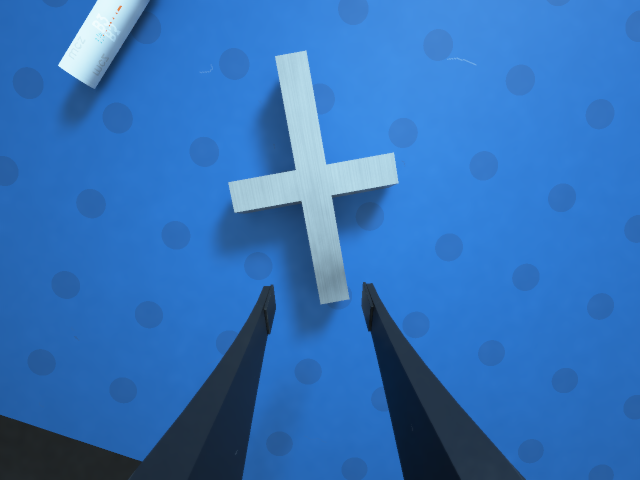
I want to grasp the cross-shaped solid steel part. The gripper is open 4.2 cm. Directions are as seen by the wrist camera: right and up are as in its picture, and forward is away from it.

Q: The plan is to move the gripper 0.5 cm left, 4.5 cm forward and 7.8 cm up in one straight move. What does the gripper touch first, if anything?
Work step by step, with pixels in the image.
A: Path of the gripper's tip: [318, 295] to [312, 163]
Height above the table: 4.4 cm to -0.8 cm
After 4.9 cm, a finger hits the cross-shaped solid steel part at [271, 205].
Answer: The cross-shaped solid steel part
